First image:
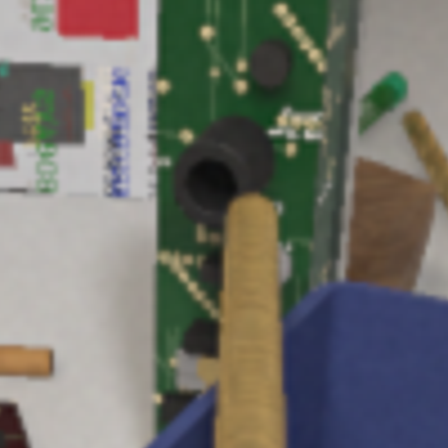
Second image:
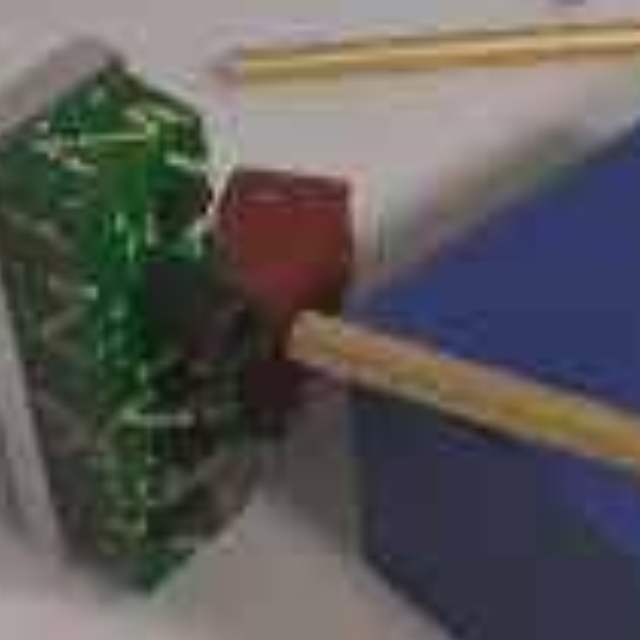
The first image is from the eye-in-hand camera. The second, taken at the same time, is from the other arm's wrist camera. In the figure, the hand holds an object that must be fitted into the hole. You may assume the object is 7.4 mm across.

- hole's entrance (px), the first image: [211, 186]
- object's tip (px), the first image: [252, 220]
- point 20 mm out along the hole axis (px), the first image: [173, 228]
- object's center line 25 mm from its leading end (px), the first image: [251, 283]
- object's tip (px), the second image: [300, 335]
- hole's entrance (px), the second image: [239, 337]
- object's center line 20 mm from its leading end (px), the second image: [427, 376]
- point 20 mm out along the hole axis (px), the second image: [347, 400]
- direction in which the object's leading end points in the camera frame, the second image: [-0.90, -0.31, 0.32]
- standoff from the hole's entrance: 5 mm
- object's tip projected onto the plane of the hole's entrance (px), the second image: [276, 321]
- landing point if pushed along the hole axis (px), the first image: [259, 210]
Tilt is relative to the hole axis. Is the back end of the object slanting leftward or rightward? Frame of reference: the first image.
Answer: It slants rightward.
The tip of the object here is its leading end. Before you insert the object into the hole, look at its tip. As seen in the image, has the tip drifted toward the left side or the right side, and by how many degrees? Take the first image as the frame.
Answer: The left side, 13.3 degrees
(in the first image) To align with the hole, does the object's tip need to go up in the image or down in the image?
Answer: up
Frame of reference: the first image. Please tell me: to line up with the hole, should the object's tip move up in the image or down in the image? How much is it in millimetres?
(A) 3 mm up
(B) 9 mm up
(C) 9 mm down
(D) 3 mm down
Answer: A
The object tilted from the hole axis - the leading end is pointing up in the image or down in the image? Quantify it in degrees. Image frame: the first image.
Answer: up, 0.7 deg
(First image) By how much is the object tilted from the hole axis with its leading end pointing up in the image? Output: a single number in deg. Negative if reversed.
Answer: 0.7
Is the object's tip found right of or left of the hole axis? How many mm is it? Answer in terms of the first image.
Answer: right, 7 mm
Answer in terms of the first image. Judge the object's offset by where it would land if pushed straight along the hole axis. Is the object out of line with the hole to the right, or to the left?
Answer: right
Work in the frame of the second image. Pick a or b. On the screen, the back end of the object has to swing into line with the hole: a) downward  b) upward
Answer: a
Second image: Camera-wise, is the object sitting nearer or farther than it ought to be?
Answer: farther
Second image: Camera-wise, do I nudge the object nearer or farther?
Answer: nearer
